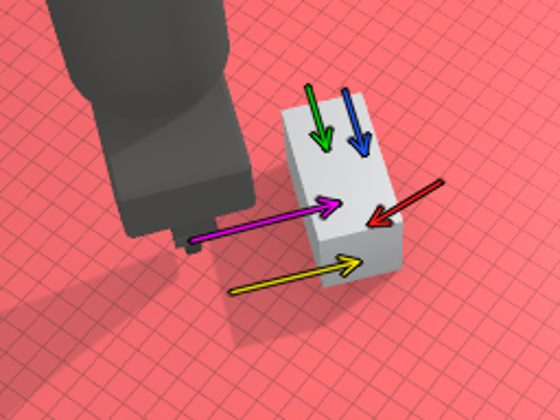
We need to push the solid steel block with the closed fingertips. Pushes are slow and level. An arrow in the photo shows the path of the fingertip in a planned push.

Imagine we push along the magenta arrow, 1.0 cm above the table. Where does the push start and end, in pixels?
From (191, 241) to (337, 203)

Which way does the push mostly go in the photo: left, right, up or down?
right

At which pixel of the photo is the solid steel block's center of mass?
(342, 190)

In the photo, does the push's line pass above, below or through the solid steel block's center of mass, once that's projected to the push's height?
Through it

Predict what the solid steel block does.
It slides along with almost no turn.
